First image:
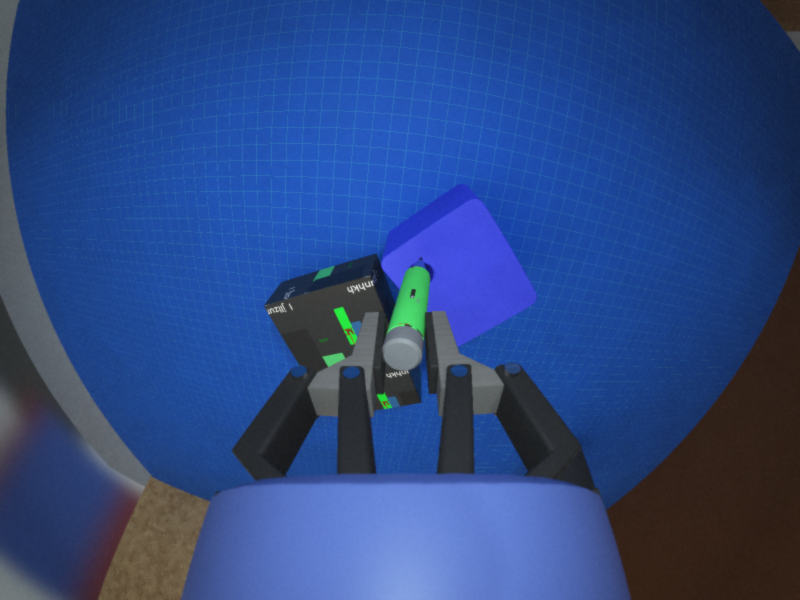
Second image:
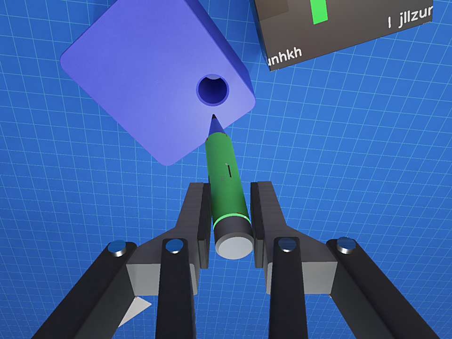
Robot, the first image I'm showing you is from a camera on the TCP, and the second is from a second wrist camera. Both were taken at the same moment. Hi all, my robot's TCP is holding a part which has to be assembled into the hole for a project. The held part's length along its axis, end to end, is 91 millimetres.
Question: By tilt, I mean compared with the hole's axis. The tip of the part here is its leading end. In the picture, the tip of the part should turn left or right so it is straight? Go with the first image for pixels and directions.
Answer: left
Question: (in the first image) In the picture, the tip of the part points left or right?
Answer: right
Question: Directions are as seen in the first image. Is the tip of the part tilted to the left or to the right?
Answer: The tip is tilted to the right.
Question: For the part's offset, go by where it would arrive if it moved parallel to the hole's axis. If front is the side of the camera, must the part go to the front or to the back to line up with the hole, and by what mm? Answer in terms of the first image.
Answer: To the back, 12 mm.
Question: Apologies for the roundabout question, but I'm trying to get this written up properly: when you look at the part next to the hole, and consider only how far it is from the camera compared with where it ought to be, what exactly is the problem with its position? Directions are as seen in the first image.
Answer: It's too close to the camera
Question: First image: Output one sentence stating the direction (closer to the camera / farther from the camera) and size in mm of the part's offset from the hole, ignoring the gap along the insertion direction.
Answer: The part is 12 mm closer to the camera.
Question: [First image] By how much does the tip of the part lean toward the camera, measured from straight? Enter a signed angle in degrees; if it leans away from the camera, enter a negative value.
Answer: -4.0°
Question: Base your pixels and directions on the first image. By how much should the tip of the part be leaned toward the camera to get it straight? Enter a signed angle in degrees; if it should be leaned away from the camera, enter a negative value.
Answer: 4.0°
